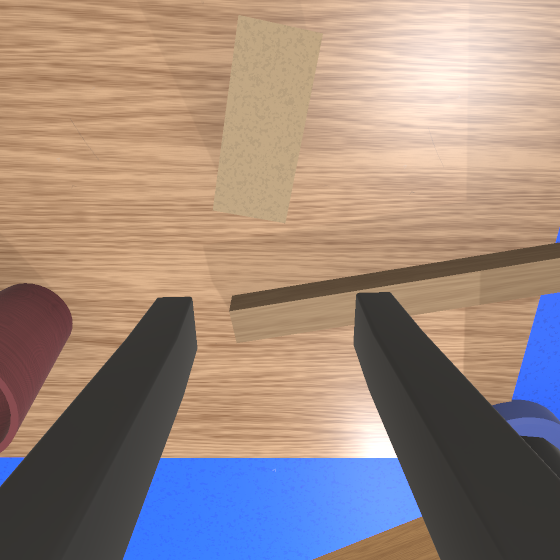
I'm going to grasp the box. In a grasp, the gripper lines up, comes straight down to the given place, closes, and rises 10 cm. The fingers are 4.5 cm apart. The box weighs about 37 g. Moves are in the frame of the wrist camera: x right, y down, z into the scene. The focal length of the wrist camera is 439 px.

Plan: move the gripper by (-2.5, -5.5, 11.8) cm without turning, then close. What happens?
A finger hits the box on the way in.

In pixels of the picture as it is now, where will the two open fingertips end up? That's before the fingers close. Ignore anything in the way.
(191, 201) and (273, 200)

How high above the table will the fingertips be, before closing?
1.3 cm
